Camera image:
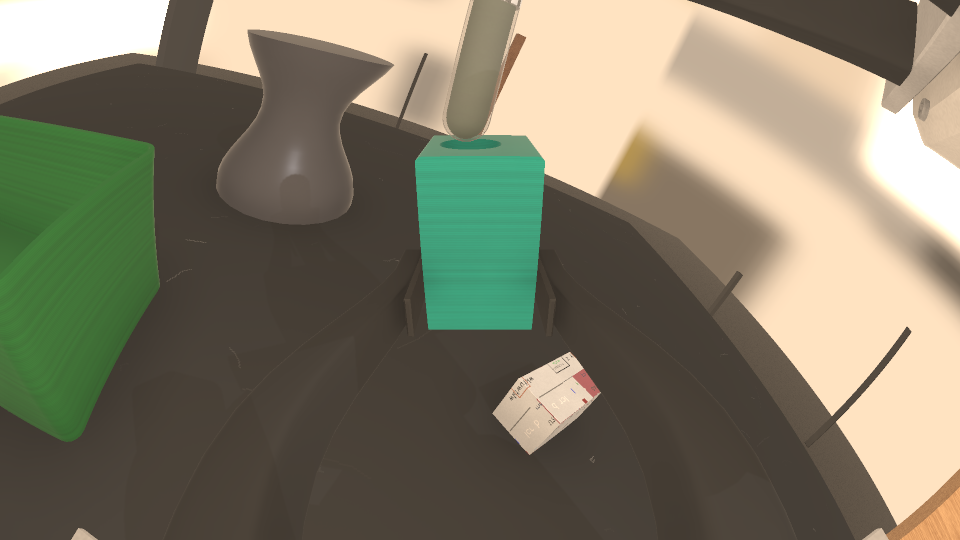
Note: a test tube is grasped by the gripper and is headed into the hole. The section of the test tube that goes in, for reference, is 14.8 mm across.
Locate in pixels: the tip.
[461, 140]
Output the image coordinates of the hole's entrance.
[470, 143]
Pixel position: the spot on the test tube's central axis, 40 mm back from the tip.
[491, 16]
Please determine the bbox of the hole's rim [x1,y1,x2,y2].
[439, 138, 501, 149]
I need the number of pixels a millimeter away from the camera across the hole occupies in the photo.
0.6
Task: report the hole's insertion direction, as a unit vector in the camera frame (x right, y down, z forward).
[0.00, 0.87, 0.50]
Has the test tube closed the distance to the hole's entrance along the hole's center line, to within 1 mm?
yes
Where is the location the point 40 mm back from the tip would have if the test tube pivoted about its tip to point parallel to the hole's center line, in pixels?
[460, 12]
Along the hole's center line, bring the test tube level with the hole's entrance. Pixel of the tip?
[461, 141]
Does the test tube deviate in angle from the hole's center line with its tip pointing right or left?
left
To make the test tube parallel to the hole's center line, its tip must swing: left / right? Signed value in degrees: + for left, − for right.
-13
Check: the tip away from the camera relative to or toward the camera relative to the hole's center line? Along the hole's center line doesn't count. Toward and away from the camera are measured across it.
away
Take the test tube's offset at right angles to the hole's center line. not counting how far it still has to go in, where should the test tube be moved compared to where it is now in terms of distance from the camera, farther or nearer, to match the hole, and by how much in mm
nearer, 3.6 mm
